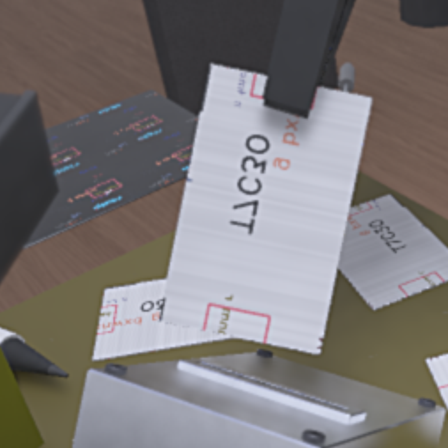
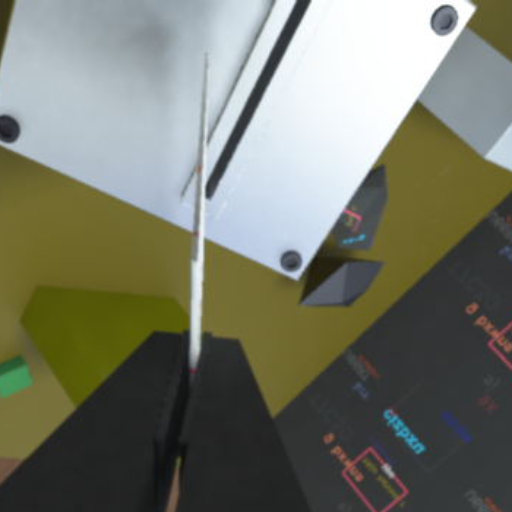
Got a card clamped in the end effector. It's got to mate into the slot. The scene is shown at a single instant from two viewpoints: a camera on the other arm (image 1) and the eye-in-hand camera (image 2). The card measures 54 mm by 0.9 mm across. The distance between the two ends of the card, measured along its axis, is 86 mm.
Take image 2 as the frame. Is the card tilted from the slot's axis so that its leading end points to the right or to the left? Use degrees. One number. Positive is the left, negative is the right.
-1
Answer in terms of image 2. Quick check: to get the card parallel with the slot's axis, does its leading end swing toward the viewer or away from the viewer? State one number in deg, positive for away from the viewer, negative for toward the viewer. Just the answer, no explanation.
0
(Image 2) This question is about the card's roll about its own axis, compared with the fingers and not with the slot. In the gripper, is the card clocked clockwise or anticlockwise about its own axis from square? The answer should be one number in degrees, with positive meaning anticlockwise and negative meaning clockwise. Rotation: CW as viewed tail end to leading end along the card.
0
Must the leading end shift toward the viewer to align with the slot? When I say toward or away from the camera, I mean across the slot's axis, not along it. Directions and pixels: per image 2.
yes
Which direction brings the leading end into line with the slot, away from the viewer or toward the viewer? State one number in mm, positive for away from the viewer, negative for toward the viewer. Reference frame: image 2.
-13.0
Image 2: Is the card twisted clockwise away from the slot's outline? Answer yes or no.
No
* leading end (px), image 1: (239, 337)
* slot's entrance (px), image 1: (270, 384)
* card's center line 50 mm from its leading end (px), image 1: (269, 189)
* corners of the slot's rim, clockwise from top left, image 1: (196, 362), (201, 361), (348, 409), (344, 410)
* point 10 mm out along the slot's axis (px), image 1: (276, 354)
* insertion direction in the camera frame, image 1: [-0.21, 0.98, 0.05]
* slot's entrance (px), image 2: (254, 99)
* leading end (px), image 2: (203, 174)
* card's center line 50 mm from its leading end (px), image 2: (198, 287)
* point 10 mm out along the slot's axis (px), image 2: (256, 114)
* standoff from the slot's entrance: 10.6 mm
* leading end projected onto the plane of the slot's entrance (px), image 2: (203, 156)
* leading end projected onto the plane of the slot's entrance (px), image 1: (232, 368)
